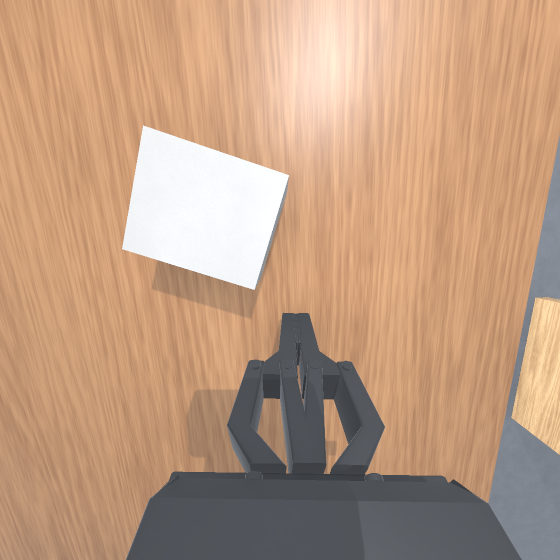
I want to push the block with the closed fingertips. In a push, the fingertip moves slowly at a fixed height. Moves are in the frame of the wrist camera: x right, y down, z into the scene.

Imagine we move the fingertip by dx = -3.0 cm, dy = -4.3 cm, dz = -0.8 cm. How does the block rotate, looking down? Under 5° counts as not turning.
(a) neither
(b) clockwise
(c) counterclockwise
a
